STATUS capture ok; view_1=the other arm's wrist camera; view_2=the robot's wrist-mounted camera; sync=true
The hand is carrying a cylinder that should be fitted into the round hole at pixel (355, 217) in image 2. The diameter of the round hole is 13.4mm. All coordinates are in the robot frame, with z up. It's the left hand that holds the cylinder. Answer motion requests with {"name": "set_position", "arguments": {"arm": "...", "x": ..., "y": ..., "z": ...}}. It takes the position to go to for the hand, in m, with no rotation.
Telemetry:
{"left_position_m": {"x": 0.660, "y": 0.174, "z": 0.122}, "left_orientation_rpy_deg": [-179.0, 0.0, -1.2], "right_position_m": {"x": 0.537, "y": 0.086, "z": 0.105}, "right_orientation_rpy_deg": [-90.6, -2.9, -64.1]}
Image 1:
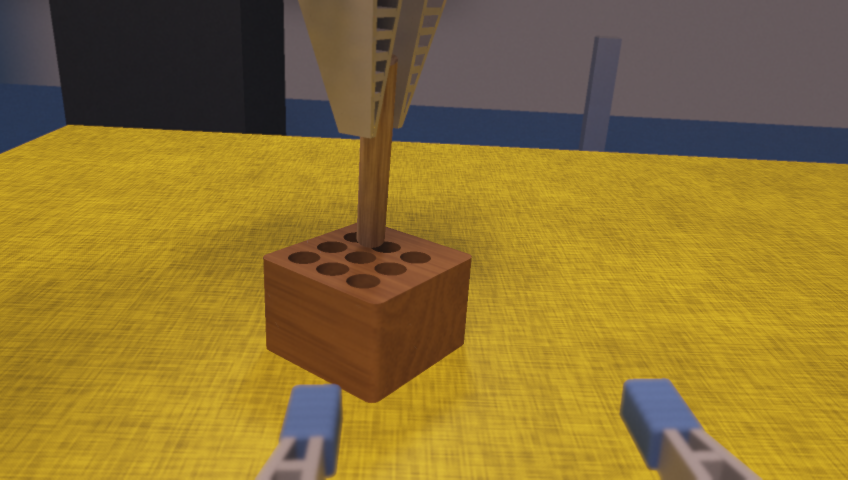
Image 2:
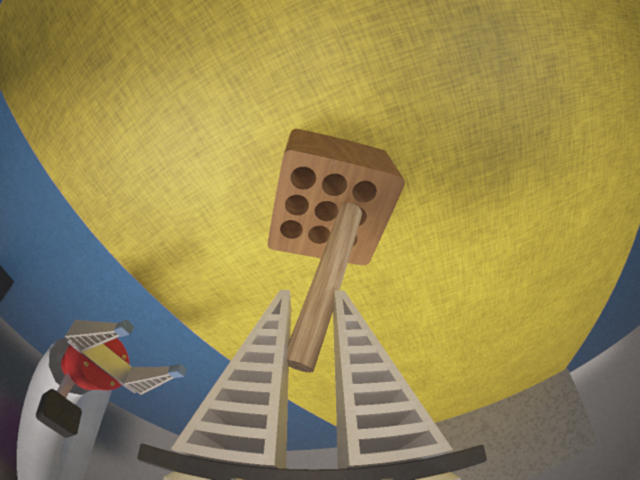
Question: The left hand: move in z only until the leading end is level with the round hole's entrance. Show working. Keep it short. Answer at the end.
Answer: Now at {"x": 0.660, "y": 0.174, "z": 0.122}
Move by {"x": 0.000, "y": 0.000, "z": -0.004}
x: 0.660 + 0.000 = 0.660
y: 0.174 + 0.000 = 0.174
z: 0.122 - 0.004 = 0.118
So: {"name": "set_position", "arguments": {"arm": "left", "x": 0.660, "y": 0.174, "z": 0.118}}
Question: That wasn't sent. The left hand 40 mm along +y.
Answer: {"name": "set_position", "arguments": {"arm": "left", "x": 0.660, "y": 0.214, "z": 0.122}}
